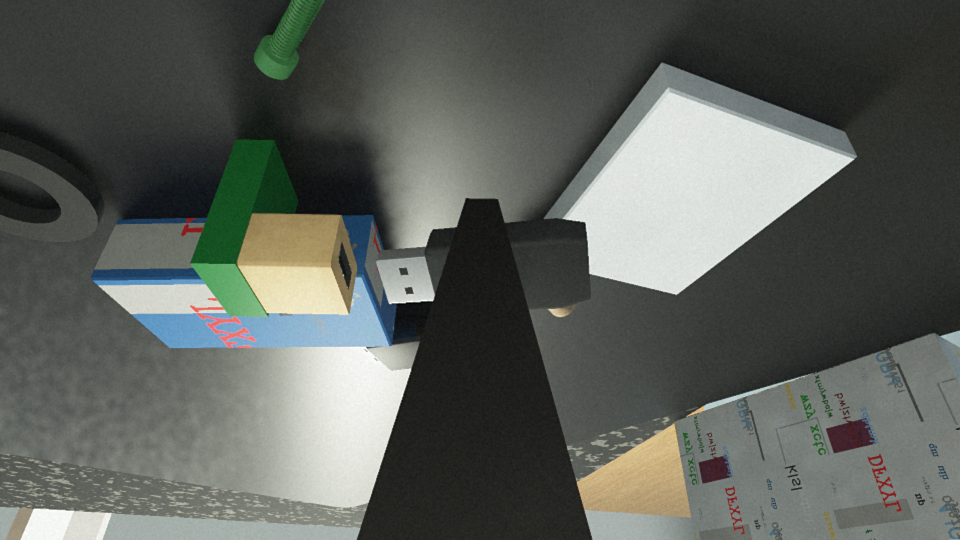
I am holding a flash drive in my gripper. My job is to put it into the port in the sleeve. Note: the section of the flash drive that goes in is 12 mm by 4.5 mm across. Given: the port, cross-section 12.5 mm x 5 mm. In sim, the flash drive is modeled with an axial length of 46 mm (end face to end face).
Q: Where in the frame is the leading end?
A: [384, 277]

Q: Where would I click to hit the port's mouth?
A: [345, 266]

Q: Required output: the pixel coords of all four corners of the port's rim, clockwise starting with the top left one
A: [341, 241], [351, 272], [348, 289], [338, 259]

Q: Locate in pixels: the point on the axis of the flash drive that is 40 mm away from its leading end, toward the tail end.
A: [561, 263]

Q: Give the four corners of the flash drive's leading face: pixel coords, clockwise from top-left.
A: [380, 249], [392, 292], [388, 304], [375, 260]

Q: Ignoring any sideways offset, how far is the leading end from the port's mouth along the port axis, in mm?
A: 10.0 mm

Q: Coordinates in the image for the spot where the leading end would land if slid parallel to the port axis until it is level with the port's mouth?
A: [340, 276]

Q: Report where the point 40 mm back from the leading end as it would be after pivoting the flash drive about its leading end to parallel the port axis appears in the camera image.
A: [559, 280]

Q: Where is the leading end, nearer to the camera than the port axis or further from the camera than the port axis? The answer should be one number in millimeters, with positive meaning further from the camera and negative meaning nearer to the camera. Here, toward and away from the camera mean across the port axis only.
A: -4.2

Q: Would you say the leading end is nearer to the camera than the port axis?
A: Yes

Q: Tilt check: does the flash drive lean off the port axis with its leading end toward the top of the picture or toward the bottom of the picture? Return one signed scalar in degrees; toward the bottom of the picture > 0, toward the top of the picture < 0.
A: 5.4

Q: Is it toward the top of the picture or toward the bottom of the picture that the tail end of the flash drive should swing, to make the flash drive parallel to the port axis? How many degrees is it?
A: Down, 5.4°

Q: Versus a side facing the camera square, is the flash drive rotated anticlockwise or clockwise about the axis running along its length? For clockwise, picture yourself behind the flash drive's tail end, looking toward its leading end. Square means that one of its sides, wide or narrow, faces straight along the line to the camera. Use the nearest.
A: Anticlockwise

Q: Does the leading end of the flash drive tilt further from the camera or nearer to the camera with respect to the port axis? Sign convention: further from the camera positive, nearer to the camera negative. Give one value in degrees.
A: 9.5

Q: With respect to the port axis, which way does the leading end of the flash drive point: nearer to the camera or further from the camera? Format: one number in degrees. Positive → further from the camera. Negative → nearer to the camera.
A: 9.5

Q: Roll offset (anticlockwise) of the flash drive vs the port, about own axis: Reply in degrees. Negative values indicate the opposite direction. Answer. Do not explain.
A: -21.8

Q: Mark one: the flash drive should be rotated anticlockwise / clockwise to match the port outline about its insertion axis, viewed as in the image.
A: anticlockwise
